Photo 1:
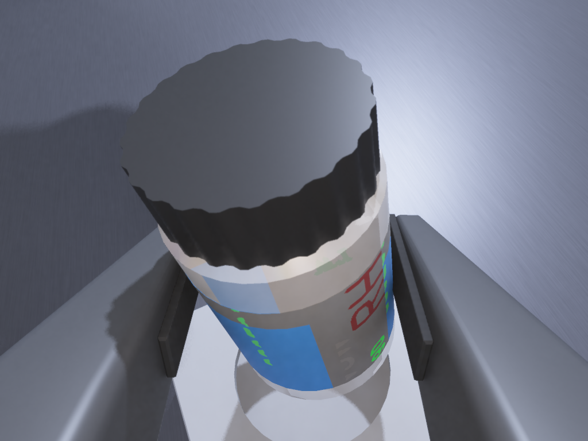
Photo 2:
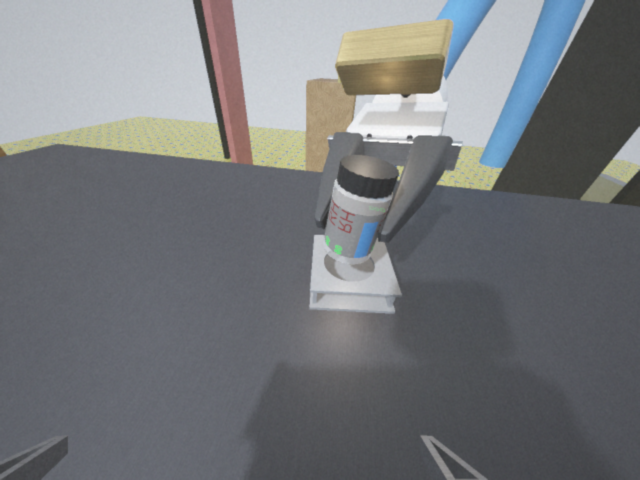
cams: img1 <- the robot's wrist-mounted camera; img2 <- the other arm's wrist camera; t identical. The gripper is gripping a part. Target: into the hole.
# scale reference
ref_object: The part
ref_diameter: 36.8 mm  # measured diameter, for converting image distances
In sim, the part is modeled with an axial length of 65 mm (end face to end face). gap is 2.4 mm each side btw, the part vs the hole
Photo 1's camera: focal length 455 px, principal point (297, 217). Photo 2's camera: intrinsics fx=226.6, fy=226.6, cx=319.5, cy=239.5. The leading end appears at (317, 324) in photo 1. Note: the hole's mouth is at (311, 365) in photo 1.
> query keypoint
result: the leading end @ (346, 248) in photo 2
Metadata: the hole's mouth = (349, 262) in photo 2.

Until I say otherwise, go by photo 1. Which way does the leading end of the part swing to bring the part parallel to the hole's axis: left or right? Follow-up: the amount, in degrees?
5 degrees left

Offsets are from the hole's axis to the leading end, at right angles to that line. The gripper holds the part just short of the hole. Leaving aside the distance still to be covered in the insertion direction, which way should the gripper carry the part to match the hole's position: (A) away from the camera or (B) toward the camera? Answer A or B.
B
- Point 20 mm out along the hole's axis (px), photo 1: (305, 333)
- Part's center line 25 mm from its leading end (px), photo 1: (299, 270)
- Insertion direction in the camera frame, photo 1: [0.10, 0.63, 0.77]
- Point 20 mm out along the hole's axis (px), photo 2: (352, 243)
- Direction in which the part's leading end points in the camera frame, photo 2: [-0.13, 0.77, 0.63]
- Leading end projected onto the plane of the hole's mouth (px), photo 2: (344, 264)
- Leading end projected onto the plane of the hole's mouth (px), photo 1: (321, 351)
